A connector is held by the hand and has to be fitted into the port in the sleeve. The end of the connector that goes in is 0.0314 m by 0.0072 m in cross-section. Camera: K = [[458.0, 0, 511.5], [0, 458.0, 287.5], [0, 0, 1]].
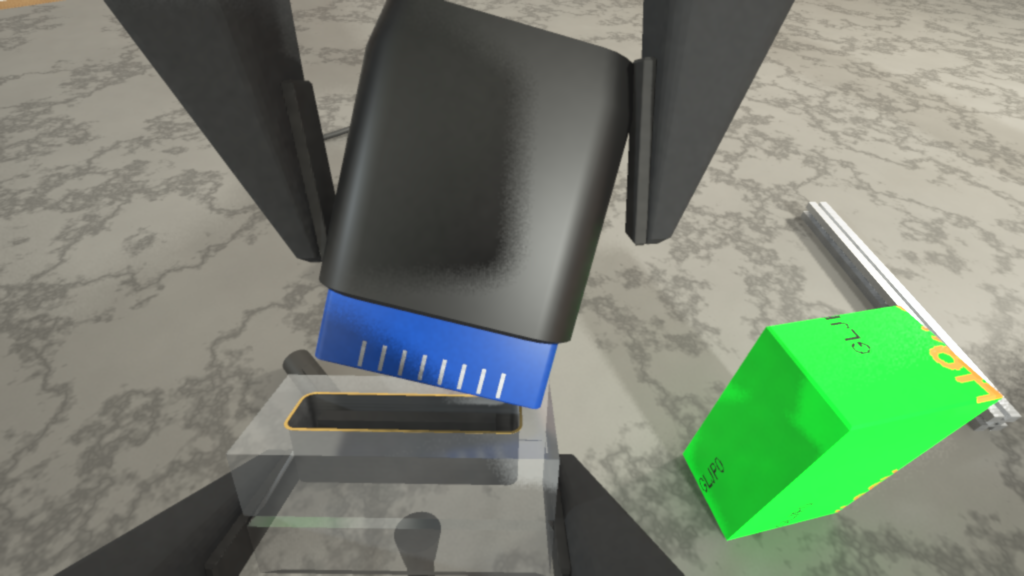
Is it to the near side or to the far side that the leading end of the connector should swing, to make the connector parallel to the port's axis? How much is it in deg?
Far side, 12 deg
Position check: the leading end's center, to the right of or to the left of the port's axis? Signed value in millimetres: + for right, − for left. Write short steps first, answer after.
Leading end at [432, 376], port at [407, 411]
Gap along the axis ≈ 5.0 mm
Pushed straight in, it lands at [433, 405]
Its miss has a component of 26.2 px right
Scale that way ≈ 7.09 px/mm
Offset = 26.2 / 7.09 = 3.7 mm
Answer: 3.7
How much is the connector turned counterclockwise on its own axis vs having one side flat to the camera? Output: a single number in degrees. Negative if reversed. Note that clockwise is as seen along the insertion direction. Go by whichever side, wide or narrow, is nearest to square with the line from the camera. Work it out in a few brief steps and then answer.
Across its leading end, its midline runs from [321, 351] to [538, 401]
Square to the camera, that would run from [319, 352] to [538, 399]
So it's rolled about 3° clockwise
Answer: -3
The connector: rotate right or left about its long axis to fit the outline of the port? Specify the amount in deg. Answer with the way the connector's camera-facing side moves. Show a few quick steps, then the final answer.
Across its leading end, its midline runs from [321, 351] to [538, 401]
Matched to the port, that would run from [321, 351] to [538, 401]
So it's rolled about 0°
Answer: 0 deg
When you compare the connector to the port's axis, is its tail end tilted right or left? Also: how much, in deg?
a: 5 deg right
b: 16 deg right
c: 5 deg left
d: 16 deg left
b
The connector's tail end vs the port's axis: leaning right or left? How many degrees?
Right, 16 deg
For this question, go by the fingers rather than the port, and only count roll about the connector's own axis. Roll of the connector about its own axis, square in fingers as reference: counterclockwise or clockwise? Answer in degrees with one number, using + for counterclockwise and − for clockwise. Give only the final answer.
3
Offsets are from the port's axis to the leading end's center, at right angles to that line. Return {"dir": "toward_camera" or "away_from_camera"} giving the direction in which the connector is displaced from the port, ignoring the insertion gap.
{"dir": "away_from_camera"}
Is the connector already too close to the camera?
No
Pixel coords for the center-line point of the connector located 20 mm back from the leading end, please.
[465, 239]
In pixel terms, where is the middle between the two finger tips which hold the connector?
[484, 247]
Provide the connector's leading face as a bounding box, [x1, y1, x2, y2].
[311, 344, 541, 411]
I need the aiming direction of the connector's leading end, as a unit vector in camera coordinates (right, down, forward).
[-0.25, 0.96, 0.13]
